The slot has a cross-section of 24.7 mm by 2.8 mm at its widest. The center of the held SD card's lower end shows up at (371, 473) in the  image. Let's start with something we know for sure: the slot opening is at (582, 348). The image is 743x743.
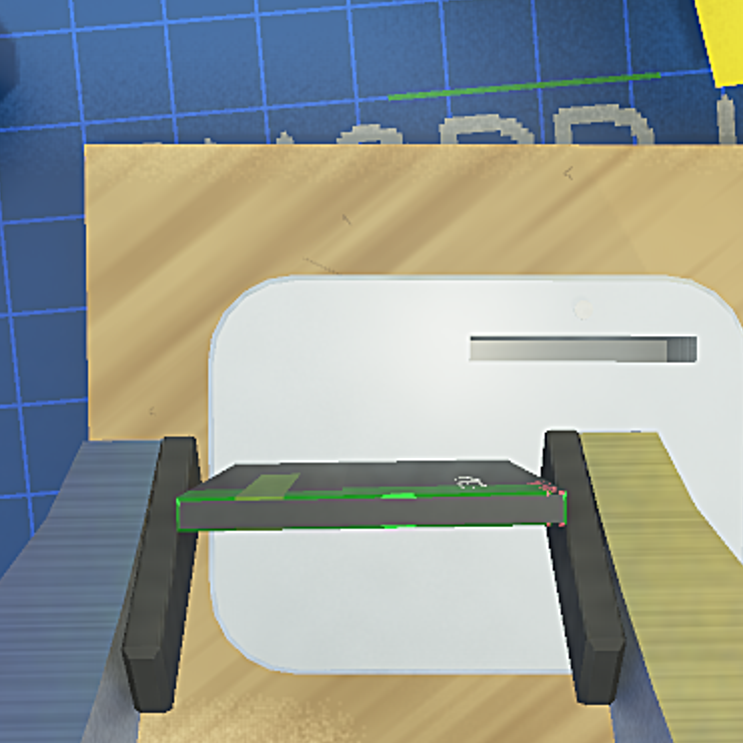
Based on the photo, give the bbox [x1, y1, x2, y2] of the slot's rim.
[469, 335, 696, 362]
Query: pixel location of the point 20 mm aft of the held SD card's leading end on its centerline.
(371, 494)
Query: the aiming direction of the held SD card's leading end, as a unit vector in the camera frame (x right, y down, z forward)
[-0.01, -0.06, 1.00]
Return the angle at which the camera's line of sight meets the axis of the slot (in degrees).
10.4
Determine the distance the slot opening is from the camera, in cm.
13.0 cm
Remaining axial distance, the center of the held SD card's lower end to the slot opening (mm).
Unclear from nearly end-on: roughly 13 to 27 mm. A look from the side would help.
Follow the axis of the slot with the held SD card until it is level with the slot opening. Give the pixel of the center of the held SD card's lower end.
(370, 456)
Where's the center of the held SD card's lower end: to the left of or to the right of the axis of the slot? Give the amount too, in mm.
23.0 mm left
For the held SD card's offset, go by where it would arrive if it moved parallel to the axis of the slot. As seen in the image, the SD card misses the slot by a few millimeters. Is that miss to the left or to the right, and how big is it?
To the left, 23.0 mm
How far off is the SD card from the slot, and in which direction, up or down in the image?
11.7 mm down
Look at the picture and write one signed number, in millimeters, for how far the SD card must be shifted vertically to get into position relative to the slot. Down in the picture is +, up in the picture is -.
-11.7 mm
